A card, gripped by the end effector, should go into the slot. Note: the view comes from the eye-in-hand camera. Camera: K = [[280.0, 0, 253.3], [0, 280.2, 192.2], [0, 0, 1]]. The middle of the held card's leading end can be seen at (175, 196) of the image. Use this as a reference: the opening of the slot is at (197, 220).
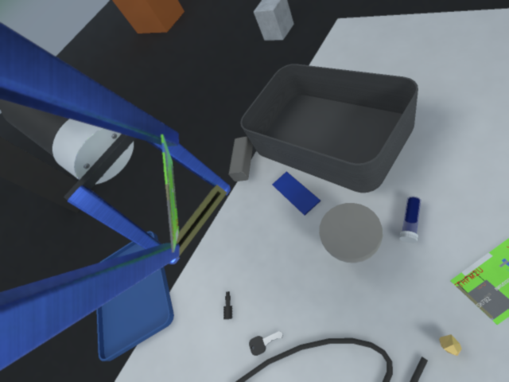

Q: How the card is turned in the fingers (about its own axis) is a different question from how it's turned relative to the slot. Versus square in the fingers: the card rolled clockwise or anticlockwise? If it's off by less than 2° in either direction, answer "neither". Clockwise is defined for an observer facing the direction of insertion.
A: anticlockwise
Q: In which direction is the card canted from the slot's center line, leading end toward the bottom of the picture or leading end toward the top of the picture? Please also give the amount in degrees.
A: 3° up
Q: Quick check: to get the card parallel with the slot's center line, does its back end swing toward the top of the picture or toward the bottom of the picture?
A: up
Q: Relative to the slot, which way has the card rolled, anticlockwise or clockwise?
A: anticlockwise
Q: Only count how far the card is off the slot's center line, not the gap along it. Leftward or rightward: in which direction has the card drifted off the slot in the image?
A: Leftward
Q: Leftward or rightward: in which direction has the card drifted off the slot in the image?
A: Leftward
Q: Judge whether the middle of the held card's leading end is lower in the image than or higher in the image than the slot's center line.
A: higher
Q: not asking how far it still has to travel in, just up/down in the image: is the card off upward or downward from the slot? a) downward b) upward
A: b
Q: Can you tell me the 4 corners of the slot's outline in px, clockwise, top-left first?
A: (217, 190), (221, 193), (176, 251), (173, 249)
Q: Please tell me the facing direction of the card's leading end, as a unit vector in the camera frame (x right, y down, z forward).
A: [-0.23, 0.03, 0.97]
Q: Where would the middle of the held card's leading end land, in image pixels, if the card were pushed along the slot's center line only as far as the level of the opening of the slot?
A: (175, 197)
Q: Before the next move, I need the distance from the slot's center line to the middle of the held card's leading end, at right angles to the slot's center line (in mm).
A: 24.9
